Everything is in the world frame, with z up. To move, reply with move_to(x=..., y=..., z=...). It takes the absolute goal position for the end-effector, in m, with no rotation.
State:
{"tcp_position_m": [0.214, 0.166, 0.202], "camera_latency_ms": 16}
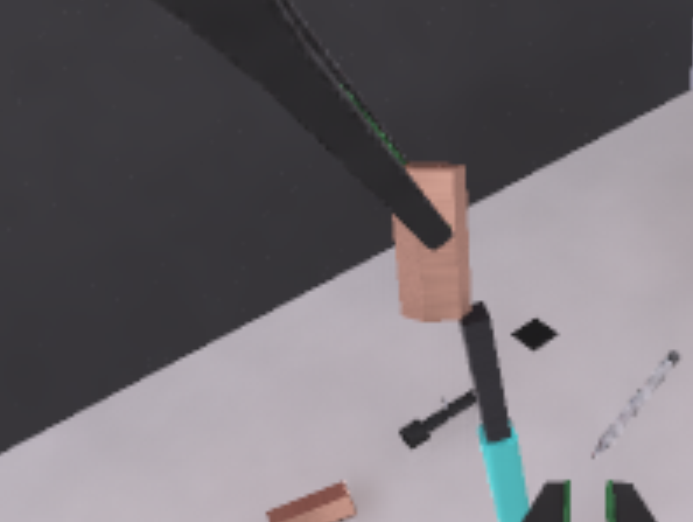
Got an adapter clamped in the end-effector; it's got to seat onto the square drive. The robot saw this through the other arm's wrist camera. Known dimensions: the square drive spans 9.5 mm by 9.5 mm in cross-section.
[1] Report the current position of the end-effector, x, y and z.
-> [0.214, 0.166, 0.202]

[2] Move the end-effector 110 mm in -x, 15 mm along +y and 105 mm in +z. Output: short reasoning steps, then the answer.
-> Now at [0.214, 0.166, 0.202]
Move by [-0.110, 0.015, 0.105]
x: 0.214 - 0.110 = 0.104
y: 0.166 + 0.015 = 0.181
z: 0.202 + 0.105 = 0.307
Answer: move_to(x=0.104, y=0.181, z=0.307)
